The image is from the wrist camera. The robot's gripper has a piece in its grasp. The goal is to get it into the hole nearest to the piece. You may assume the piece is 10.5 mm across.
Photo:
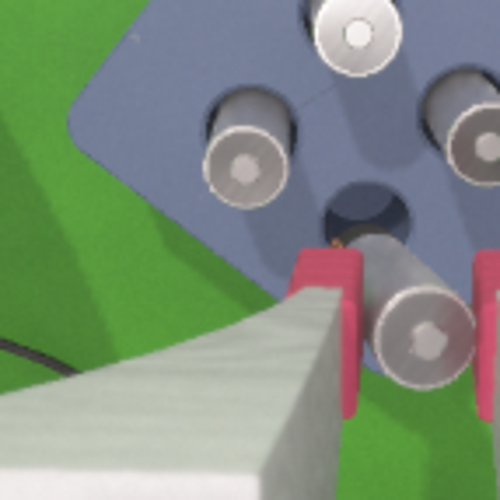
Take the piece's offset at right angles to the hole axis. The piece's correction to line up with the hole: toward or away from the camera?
Toward
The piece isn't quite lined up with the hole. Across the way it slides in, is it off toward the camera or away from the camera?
away
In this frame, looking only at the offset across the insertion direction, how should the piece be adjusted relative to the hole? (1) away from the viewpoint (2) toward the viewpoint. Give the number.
2
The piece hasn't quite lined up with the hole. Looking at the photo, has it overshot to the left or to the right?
It has overshot to the left.
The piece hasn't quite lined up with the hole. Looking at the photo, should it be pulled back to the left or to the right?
It should be pulled back to the right.
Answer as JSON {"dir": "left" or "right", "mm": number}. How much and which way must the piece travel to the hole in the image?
{"dir": "right", "mm": 1}
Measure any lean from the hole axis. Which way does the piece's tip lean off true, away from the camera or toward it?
Away
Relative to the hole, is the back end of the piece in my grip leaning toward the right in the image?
Yes
